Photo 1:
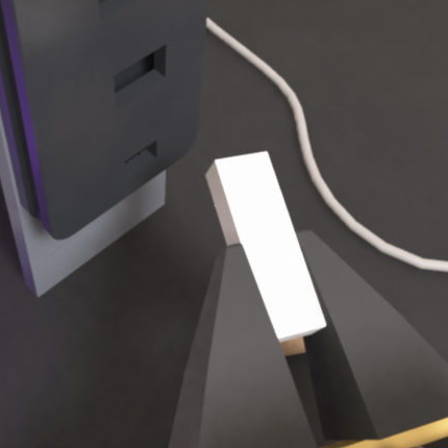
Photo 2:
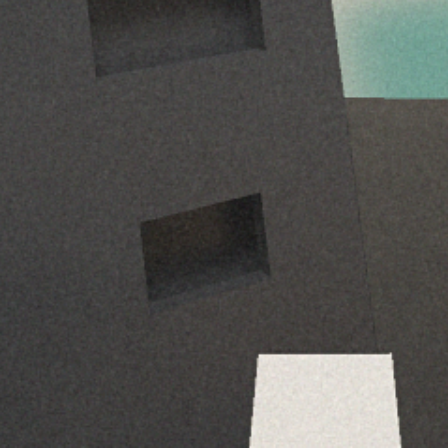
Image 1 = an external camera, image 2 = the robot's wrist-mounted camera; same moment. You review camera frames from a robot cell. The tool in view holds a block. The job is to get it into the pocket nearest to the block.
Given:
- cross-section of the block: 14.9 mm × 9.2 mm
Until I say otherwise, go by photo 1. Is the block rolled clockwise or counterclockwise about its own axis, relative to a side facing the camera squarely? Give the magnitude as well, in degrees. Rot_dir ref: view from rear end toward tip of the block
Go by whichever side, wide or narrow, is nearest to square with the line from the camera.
Clockwise, 25°
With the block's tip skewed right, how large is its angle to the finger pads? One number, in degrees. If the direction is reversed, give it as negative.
0
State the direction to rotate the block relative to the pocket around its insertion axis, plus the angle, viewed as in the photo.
counterclockwise, 4°
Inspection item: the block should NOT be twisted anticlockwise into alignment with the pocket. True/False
False
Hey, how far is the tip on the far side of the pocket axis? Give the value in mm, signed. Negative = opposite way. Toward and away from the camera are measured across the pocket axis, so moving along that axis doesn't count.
+7.2
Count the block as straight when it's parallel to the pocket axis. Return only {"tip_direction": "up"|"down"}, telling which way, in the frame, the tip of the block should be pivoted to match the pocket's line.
{"tip_direction": "down"}
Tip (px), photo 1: x=235, y=162
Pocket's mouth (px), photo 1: x=140, y=76
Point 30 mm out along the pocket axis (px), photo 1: x=218, y=139
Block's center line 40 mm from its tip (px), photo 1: x=283, y=307
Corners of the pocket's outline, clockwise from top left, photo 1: x=114, y=75, x=166, y=43, x=165, y=77, x=115, y=109
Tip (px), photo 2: x=325, y=387
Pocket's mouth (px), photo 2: x=207, y=251
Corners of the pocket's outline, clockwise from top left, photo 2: x=139, y=222, x=260, y=192, x=271, y=278, x=150, y=314
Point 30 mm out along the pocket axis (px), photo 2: x=281, y=316
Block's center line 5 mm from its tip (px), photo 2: x=325, y=423
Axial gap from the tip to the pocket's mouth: 35.0 mm
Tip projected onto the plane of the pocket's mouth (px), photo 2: x=228, y=295
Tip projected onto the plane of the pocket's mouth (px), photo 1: x=147, y=90
